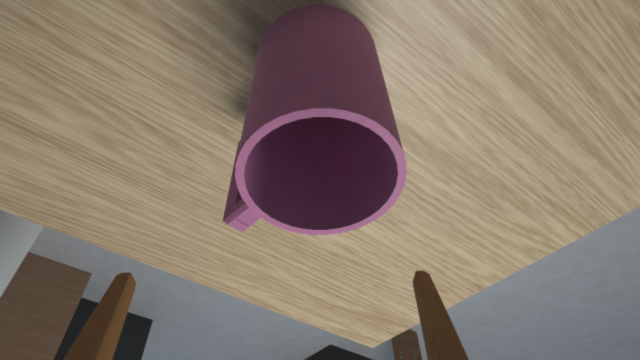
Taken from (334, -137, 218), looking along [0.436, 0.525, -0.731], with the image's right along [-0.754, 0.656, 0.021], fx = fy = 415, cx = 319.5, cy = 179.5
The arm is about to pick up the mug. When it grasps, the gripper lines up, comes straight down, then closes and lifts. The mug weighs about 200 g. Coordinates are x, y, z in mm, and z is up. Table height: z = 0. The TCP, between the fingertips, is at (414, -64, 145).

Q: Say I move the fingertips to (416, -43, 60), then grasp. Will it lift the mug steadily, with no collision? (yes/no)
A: yes

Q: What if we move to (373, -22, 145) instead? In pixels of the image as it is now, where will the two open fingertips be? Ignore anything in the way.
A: (328, 282) and (597, 280)

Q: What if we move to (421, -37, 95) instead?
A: (217, 210) and (413, 210)
